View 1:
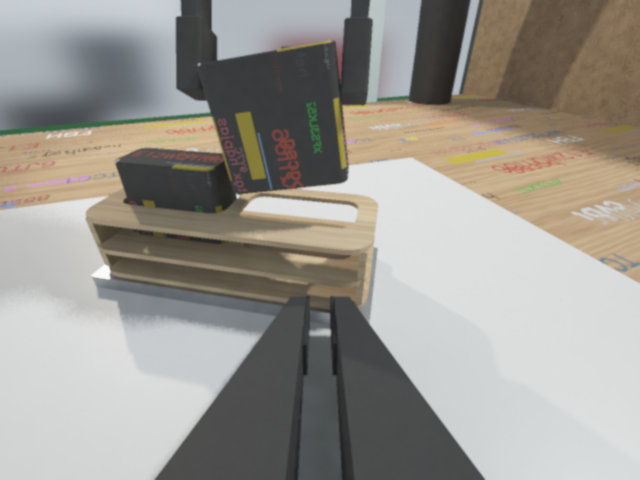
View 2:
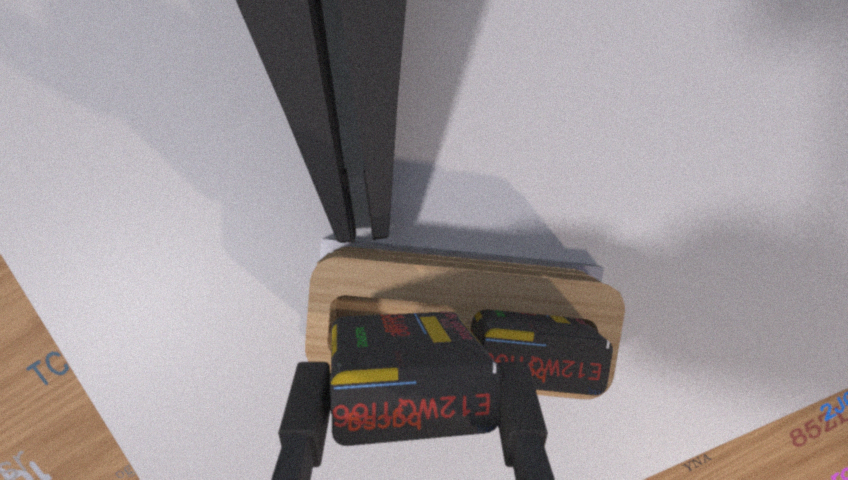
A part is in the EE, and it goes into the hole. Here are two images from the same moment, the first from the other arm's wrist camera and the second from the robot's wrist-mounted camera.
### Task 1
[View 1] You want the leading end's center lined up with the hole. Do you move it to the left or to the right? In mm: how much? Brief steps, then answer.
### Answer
Leading end at (292, 180), hole at (299, 208)
Gap along the axis ≈ 14.4 mm
Pushed straight in, it lands at (294, 209)
Its miss has a component of 5.2 px to the left
Scale that way ≈ 2.13 px/mm
Offset = 5.2 / 2.13 = 2.4 mm
Final answer: Right, 2.4 mm
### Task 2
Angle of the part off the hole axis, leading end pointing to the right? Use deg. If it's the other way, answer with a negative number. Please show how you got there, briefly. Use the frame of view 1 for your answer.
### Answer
Leading end at (292, 180)
50 mm back along its center line: (267, 52)
If it were straight, that would be at (287, 51)
The difference has a component of 20.5 px to the left
At about 2.74 px/mm, that's 20.5 / 2.74 = 7.5 mm
Its back end leans asin(7.5 / 50) = 9° that way, so its leading end points to the right
Final answer: 9
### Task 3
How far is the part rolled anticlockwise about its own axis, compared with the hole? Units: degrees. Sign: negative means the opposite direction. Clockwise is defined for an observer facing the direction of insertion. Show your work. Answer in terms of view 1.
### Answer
Across its leading end, its midline runs from (240, 185) to (347, 174)
Matched to the hole, that would run from (242, 183) to (347, 176)
So it's rolled about 6° anticlockwise
Final answer: 6
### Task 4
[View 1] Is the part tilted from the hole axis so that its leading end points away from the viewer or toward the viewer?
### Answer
Toward
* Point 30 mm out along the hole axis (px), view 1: (297, 145)
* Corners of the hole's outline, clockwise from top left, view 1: (255, 191), (359, 202), (353, 229), (233, 216)
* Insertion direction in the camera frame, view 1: [-0.01, 0.84, 0.54]
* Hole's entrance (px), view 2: (392, 331)
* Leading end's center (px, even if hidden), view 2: (396, 341)
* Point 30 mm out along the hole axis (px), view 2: (388, 357)
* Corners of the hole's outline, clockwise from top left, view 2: (330, 293), (459, 306), (452, 367), (325, 355)
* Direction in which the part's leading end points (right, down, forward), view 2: [-0.16, -0.16, 0.97]
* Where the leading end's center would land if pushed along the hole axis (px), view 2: (397, 329)
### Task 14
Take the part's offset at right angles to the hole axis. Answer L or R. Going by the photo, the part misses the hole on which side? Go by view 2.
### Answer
R
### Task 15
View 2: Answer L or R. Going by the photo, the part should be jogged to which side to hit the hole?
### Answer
L
